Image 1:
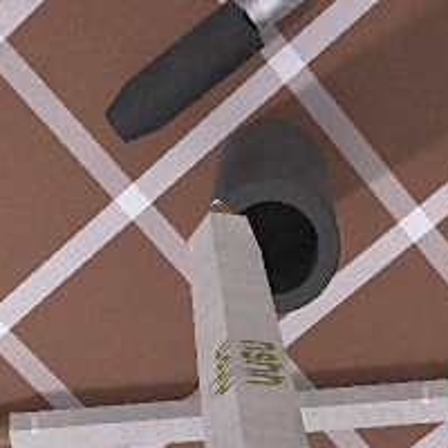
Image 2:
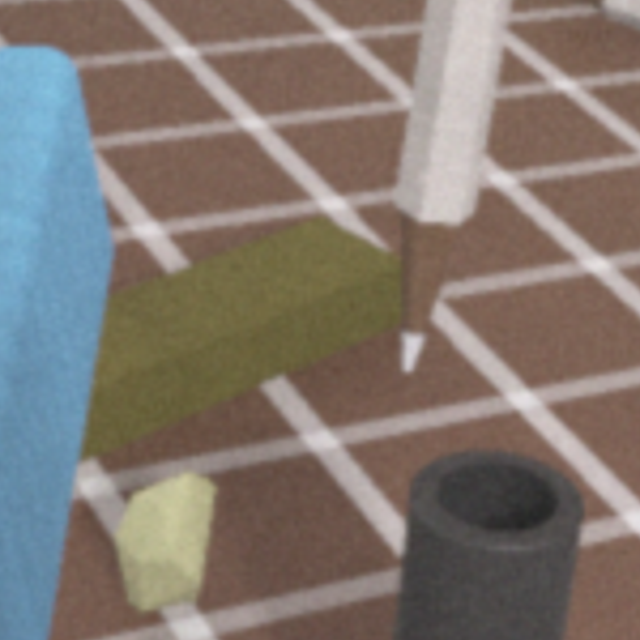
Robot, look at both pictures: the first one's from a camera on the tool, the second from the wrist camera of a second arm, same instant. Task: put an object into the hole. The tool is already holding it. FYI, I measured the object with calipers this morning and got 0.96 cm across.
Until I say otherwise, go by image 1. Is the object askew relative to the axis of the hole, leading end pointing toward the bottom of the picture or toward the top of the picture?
up
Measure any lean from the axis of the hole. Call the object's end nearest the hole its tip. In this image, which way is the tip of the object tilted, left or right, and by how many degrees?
Left, 4.5 degrees
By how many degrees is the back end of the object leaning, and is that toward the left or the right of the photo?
4.5°, toward the right.
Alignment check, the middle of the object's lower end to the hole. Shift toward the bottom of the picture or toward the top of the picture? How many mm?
down, 12.0 mm
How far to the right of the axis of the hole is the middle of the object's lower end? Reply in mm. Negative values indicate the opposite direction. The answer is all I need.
-7.9
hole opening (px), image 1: (271, 248)
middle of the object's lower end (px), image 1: (216, 202)
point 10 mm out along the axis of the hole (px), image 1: (271, 265)
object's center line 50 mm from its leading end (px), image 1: (236, 318)
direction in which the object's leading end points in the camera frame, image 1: [-0.10, -0.48, 0.87]
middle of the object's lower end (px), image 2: (407, 370)
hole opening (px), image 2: (497, 496)
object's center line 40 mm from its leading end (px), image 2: (458, 62)
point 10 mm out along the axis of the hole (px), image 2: (506, 429)
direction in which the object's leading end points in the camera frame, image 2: [-0.17, 0.92, 0.34]
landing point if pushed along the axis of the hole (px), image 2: (391, 511)
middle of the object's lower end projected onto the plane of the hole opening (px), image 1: (221, 174)
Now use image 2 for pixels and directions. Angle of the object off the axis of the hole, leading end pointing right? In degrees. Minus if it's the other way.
-2.8
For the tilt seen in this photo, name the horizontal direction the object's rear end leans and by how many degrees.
Right, 2.8°
